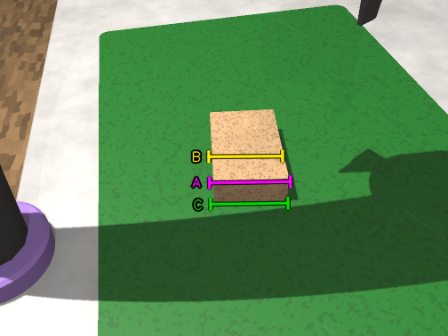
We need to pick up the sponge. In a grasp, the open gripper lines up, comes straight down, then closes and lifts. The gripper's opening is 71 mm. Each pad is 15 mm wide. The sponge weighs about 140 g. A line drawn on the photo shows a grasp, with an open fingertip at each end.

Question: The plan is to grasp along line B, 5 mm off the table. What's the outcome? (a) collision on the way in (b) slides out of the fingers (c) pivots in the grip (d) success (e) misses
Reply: d
